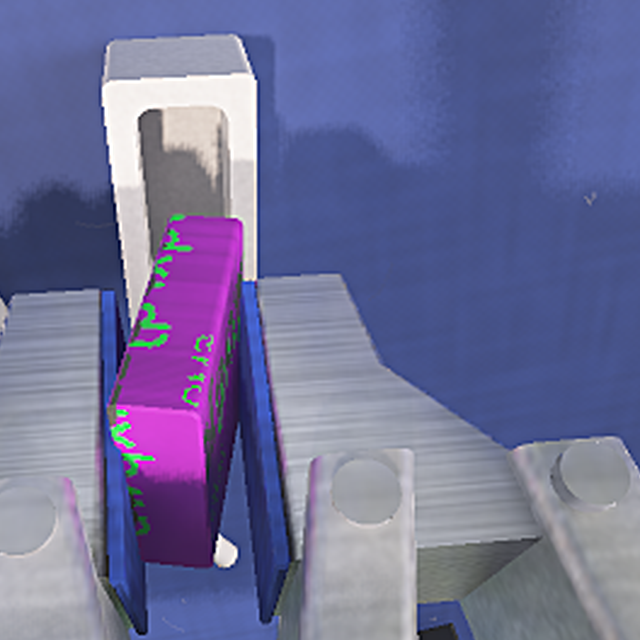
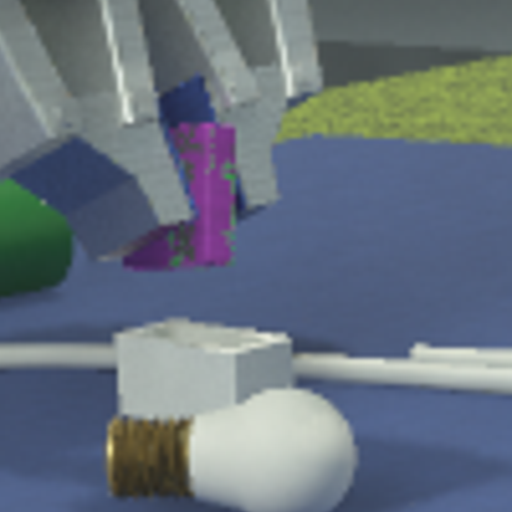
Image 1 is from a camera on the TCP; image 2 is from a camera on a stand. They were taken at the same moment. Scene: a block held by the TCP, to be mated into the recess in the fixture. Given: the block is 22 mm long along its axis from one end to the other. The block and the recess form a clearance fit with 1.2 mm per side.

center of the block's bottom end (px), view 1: (211, 305)
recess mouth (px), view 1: (187, 219)
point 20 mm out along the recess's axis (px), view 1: (199, 329)
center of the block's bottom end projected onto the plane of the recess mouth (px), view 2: (181, 335)
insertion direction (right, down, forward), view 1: [-0.09, -0.64, 0.76]

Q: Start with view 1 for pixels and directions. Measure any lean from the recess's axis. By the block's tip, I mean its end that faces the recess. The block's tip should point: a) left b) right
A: a

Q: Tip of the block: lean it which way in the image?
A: Left

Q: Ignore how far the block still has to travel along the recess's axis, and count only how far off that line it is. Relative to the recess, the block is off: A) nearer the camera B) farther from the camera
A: B

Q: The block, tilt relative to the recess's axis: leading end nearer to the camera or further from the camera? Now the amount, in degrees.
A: nearer, 8°

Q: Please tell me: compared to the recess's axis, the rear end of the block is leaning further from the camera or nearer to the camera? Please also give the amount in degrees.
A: further, 8°
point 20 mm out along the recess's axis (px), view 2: (196, 212)
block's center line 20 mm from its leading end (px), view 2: (180, 143)
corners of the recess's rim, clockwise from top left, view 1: (132, 109), (228, 103), (233, 309), (153, 315)
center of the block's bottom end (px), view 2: (177, 267)
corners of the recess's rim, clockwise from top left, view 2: (135, 333), (175, 323), (271, 338), (231, 348)
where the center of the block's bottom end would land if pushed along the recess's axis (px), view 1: (203, 249)
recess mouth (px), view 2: (203, 335)

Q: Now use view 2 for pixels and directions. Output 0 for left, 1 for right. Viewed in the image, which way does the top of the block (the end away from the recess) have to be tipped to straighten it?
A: 0

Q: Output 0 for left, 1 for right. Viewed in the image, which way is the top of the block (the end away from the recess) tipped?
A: 1
